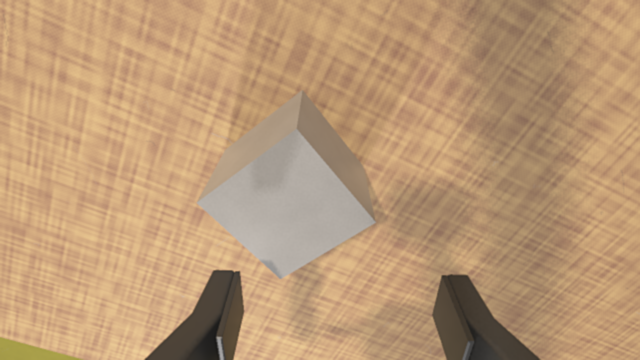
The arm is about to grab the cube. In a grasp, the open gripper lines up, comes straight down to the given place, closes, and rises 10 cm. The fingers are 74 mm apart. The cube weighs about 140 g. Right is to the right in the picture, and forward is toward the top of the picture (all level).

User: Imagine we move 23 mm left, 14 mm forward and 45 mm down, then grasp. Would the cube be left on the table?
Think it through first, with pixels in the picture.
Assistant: Open fingertips: (209, 197) and (366, 201)
Their height above the table: 34 mm
Way in: a finger hits the cube at (372, 217).
Answer: Yes
